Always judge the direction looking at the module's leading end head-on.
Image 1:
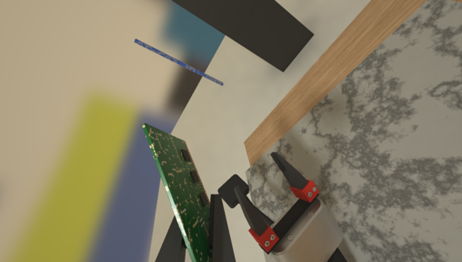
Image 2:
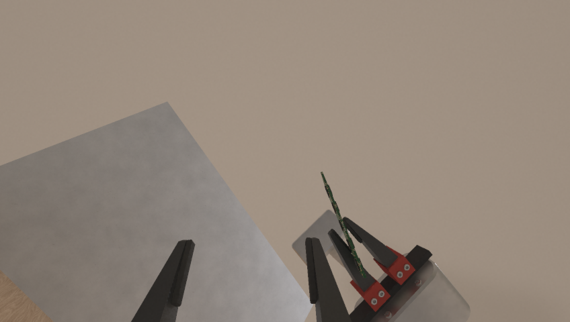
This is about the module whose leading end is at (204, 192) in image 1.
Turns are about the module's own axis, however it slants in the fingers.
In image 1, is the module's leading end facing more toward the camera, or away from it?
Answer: Away
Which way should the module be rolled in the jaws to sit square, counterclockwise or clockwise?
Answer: Counterclockwise
